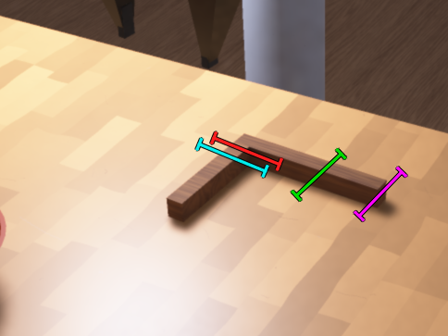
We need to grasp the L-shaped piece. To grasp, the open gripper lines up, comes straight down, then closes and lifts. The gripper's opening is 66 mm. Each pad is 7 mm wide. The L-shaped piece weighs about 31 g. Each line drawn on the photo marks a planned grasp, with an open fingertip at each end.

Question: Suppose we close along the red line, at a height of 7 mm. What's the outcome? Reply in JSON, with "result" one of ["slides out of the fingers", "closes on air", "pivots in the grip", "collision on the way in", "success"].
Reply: {"result": "collision on the way in"}
